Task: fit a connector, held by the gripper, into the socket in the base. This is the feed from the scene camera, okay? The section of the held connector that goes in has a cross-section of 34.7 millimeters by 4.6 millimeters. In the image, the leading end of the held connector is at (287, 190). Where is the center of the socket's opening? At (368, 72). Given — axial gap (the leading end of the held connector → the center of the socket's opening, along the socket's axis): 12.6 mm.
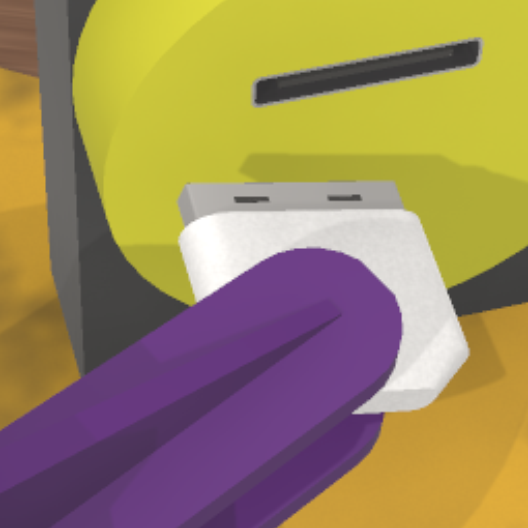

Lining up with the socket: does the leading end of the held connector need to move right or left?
Right

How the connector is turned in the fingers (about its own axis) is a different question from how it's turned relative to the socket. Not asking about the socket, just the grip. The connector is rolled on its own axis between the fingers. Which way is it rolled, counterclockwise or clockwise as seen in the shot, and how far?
Clockwise, 17°

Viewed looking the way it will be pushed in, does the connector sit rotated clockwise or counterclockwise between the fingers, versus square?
clockwise

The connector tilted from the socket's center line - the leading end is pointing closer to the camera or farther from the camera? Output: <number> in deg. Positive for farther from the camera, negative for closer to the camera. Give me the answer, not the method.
-6

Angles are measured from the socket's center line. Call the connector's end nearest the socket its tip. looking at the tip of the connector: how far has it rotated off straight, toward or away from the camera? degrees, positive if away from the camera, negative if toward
-6°

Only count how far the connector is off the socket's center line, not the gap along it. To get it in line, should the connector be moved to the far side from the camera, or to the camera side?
To the camera side, 3 mm.

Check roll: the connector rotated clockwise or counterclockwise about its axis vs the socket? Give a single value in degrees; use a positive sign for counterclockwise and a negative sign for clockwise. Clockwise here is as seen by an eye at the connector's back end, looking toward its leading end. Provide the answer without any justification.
-17

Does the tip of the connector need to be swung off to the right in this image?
No.

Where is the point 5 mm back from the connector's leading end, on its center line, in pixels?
(296, 217)

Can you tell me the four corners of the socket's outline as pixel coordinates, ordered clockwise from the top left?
(255, 80), (480, 39), (476, 63), (254, 105)

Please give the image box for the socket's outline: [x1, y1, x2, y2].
[254, 39, 480, 105]

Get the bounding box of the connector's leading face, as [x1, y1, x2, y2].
[175, 179, 395, 201]

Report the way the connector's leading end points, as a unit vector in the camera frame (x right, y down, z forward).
[-0.25, -0.77, 0.58]

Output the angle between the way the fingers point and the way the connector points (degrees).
65

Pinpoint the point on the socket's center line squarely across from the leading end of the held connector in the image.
(394, 132)

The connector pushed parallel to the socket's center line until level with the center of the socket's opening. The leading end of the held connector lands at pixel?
(263, 129)
